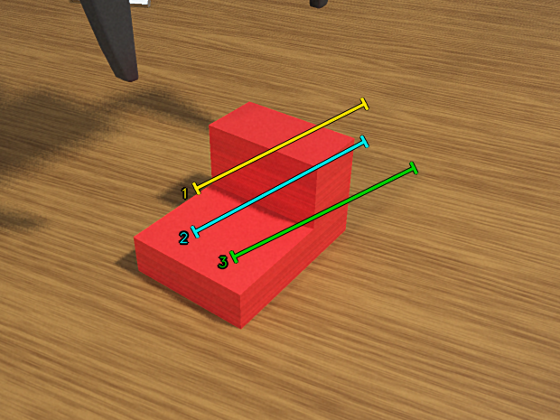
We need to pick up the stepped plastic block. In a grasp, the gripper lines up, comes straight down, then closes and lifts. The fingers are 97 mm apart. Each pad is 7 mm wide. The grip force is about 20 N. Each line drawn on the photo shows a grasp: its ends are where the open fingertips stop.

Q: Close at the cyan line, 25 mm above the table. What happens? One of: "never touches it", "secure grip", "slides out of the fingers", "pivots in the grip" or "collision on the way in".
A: secure grip
